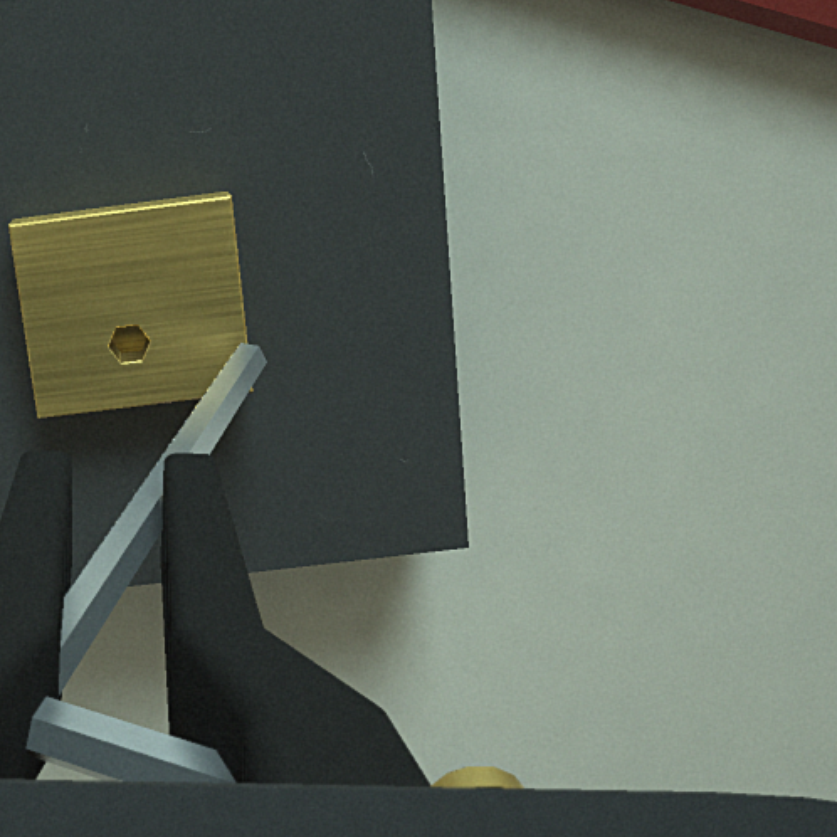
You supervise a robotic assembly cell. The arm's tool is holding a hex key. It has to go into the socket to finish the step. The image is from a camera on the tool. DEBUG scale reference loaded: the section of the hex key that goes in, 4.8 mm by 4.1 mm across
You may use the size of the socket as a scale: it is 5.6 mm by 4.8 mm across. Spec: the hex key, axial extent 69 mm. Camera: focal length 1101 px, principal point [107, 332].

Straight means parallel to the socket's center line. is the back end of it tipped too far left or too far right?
left
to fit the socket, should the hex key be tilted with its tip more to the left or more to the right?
left
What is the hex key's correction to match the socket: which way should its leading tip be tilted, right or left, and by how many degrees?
Left, 22 degrees
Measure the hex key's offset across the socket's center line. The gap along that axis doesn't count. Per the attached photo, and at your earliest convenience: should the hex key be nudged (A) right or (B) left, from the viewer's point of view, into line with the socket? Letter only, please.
B
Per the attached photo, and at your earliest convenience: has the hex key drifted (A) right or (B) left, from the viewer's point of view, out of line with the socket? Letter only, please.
A
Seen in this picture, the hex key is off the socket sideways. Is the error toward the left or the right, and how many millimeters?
Toward the right, 15.6 mm
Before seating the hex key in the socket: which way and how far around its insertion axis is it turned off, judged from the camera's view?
clockwise 11°
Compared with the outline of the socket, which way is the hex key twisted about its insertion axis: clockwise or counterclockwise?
It's twisted clockwise.
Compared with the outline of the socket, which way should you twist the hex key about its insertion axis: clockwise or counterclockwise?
Twist it counterclockwise.
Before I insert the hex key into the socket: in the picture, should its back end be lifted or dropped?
Lifted
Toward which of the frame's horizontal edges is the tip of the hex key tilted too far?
Toward the top edge
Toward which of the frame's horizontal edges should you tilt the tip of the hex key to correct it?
Toward the bottom edge
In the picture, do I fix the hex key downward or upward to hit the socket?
Fix it upward in the picture.
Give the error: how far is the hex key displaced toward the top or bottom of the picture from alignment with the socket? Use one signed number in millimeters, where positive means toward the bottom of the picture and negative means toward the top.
+1.0 mm
